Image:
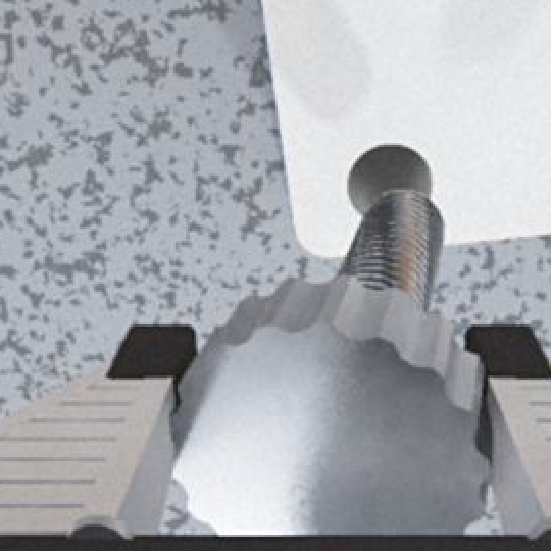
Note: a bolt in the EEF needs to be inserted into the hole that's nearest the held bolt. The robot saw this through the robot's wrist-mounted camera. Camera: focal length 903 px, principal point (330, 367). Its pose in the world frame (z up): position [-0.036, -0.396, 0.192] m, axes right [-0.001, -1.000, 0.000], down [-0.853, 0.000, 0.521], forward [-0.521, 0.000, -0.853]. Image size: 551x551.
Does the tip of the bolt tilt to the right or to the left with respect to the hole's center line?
Right
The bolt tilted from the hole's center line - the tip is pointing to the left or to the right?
Right
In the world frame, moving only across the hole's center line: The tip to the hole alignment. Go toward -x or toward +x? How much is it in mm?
+x, 1.0 mm
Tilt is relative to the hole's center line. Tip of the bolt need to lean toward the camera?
Yes
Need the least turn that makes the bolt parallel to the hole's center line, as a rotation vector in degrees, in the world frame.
[11, 0, 0]
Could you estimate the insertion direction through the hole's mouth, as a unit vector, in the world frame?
[0.00, 0.00, -1.00]
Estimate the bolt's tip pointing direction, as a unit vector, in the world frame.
[0.00, -0.20, -0.98]
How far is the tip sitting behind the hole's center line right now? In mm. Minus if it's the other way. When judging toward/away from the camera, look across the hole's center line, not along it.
1.3
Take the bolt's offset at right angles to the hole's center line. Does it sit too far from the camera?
Yes.
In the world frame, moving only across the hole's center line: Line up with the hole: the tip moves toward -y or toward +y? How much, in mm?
+y, 1.5 mm
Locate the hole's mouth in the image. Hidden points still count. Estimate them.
(389, 185)
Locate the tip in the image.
(403, 228)
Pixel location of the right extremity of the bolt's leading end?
(442, 224)
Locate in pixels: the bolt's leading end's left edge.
(365, 233)
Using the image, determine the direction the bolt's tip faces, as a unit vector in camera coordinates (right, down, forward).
[0.20, -0.51, 0.84]
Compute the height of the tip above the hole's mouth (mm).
19.8 mm
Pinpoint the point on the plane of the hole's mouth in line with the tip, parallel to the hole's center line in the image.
(396, 190)
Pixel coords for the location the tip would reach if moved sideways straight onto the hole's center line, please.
(396, 223)
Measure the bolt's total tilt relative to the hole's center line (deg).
11°
